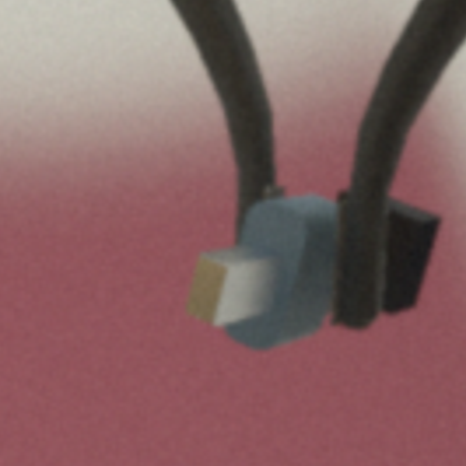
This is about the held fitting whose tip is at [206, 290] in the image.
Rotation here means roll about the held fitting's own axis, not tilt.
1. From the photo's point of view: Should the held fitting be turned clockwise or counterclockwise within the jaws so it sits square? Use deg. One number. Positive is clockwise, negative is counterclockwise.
-10.9
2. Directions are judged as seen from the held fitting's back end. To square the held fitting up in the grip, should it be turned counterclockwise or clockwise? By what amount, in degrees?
clockwise, 10.9 degrees
